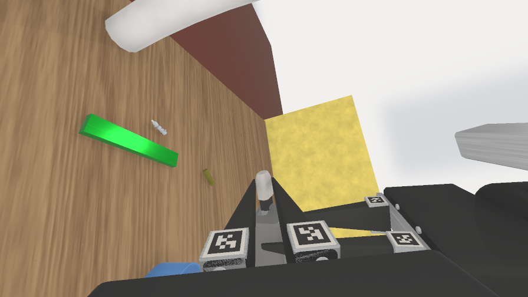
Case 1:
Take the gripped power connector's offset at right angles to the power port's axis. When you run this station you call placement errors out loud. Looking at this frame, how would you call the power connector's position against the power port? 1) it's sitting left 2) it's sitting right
2
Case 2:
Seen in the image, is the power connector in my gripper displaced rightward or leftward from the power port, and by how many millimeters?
Rightward, 4.9 mm
